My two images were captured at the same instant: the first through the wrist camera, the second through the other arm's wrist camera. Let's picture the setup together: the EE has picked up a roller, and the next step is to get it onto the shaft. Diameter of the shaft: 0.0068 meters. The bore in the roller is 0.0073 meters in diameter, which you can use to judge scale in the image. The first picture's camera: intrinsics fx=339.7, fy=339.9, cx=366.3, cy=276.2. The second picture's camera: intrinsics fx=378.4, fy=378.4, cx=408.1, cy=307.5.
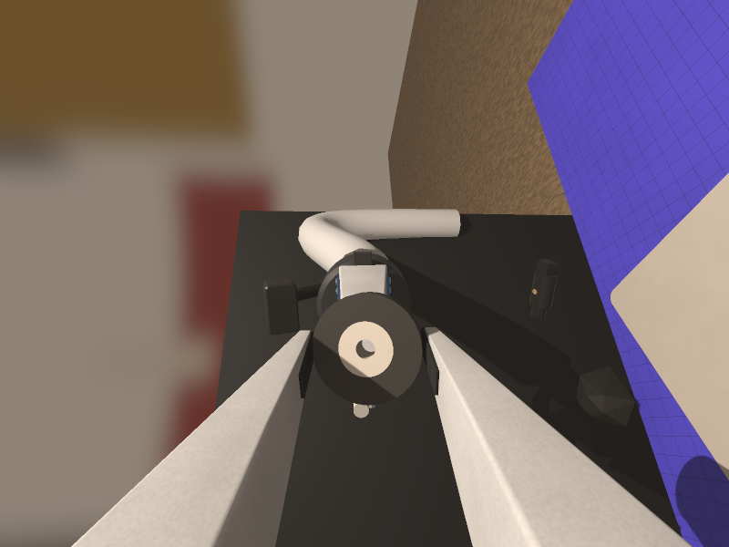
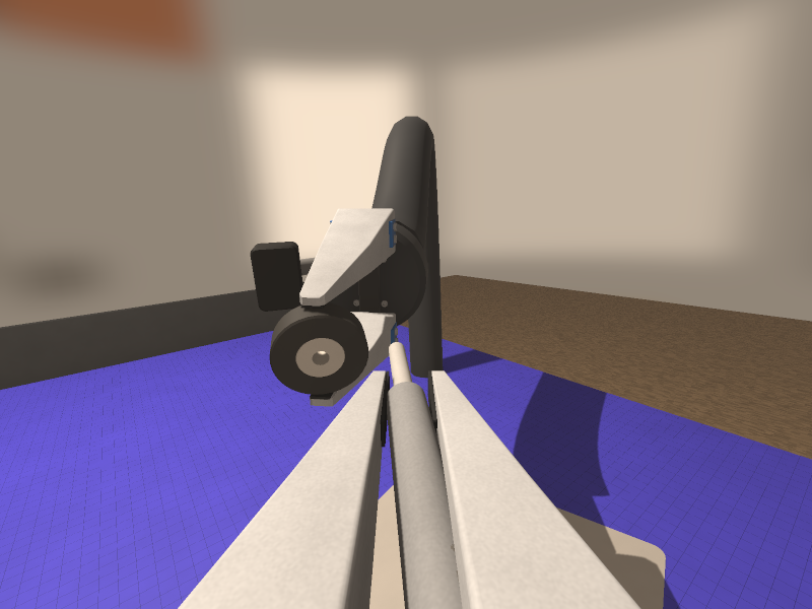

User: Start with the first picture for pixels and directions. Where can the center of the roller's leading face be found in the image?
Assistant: [370, 342]
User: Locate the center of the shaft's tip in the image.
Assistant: [361, 410]
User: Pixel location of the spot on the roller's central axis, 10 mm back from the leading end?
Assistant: [366, 348]
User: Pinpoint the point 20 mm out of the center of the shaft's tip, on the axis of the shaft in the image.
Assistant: [360, 438]
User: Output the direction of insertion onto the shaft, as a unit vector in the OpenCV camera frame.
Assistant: [0.00, -0.14, 0.99]
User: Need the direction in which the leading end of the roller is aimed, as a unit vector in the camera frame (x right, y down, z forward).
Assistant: [0.18, 0.00, 0.98]
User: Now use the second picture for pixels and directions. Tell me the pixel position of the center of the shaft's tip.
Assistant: [396, 349]
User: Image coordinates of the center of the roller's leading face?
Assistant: [320, 358]
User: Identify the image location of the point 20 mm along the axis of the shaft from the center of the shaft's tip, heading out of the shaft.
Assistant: [393, 331]
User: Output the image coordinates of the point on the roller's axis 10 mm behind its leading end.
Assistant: [319, 345]
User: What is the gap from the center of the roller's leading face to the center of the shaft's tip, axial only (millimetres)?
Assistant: 5 mm
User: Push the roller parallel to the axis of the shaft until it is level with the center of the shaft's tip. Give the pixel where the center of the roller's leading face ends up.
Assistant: [319, 363]
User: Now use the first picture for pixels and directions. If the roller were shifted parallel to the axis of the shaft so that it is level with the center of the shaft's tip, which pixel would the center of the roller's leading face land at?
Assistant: [370, 338]
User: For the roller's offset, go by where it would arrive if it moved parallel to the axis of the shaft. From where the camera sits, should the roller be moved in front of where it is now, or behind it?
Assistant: behind
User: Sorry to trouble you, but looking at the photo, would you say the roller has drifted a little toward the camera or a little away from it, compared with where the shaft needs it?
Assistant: toward
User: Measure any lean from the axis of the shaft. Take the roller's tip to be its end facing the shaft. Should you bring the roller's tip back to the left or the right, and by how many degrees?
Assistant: The left, 10°
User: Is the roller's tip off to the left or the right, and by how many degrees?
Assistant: The right, 10°
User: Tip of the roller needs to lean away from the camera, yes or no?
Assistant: No
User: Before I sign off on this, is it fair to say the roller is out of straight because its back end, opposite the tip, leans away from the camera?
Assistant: No
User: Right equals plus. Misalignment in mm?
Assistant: 4 mm
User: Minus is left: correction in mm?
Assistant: -4 mm
